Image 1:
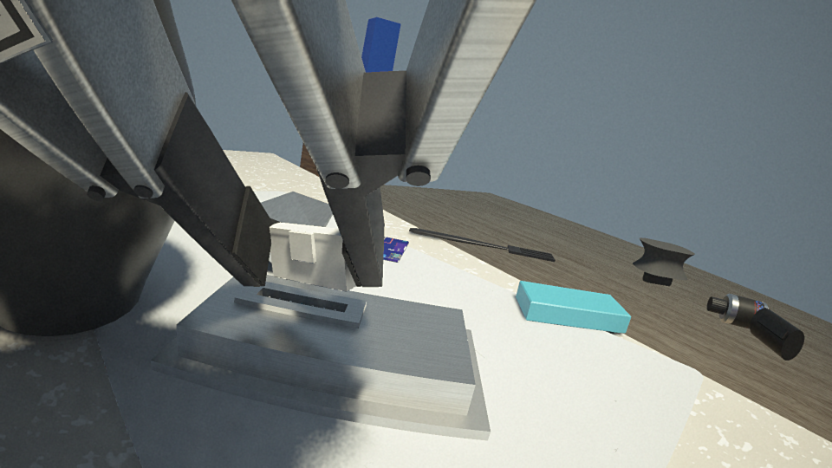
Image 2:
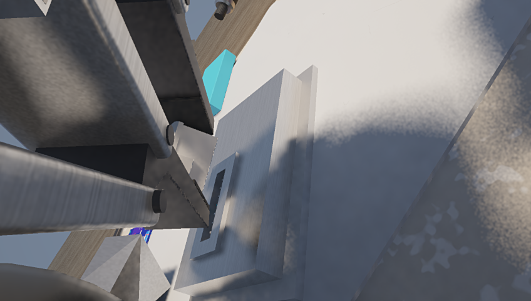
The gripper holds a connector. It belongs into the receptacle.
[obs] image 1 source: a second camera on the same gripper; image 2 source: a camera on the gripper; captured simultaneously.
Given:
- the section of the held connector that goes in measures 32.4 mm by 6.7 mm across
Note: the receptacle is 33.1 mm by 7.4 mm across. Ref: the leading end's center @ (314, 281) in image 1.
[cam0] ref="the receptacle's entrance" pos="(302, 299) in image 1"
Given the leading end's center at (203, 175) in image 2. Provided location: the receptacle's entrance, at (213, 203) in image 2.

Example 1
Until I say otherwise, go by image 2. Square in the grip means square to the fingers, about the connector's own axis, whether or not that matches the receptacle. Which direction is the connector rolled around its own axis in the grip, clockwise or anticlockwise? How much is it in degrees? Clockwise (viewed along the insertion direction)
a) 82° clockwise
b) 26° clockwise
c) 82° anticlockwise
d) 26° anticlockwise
b
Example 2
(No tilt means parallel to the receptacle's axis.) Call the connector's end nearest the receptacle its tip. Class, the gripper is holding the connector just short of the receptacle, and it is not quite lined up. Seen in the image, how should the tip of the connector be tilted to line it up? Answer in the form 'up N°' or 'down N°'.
down 9°
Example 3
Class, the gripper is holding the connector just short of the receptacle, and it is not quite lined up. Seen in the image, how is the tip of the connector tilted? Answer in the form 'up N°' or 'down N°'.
up 9°
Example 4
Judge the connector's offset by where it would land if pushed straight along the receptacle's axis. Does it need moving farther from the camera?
Yes.
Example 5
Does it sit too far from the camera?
No.
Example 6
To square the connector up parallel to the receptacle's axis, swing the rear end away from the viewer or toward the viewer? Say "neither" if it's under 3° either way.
away
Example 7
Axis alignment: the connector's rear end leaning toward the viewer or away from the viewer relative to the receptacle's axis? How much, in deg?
toward, 6°
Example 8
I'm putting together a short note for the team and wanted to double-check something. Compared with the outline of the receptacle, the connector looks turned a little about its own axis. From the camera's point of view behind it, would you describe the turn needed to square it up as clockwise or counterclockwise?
Counterclockwise
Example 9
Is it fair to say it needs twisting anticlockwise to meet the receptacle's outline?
Yes
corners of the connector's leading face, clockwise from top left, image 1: (273, 276), (286, 271), (359, 285), (346, 292)
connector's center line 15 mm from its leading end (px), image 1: (309, 237)
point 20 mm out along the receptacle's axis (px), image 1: (306, 247)
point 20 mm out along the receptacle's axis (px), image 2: (172, 184)
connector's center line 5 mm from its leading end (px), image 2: (192, 172)
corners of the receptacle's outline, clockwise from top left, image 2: (216, 173), (225, 168), (209, 238), (200, 242)
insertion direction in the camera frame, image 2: [0.76, 0.45, 0.46]
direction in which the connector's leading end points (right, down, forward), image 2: [0.77, 0.29, 0.57]
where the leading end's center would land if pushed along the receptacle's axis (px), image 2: (226, 186)
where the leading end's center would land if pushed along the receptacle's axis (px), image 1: (311, 311)
